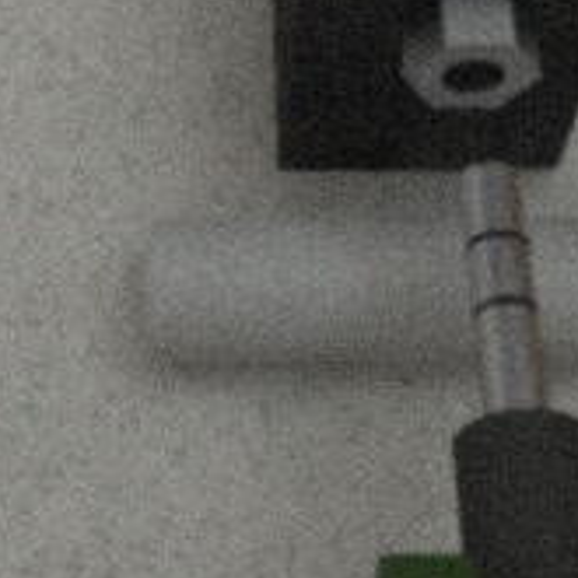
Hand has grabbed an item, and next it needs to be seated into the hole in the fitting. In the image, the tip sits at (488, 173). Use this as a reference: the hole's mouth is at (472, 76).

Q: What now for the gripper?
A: Tilt the item's tail end 8° to the far side, pivoting on its tip. Shift the item 0.6 mm left and 2.3 mm to the near side. Then push it straight in.
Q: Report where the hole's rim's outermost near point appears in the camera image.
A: (471, 59)
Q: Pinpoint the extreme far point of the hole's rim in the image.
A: (474, 92)
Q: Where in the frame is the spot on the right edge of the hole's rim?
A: (505, 73)
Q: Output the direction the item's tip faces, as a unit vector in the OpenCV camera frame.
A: [0.01, -0.77, 0.64]
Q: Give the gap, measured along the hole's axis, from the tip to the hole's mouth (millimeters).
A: 10.3 mm
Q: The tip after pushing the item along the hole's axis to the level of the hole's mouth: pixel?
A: (479, 87)
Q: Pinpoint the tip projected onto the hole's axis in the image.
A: (482, 163)
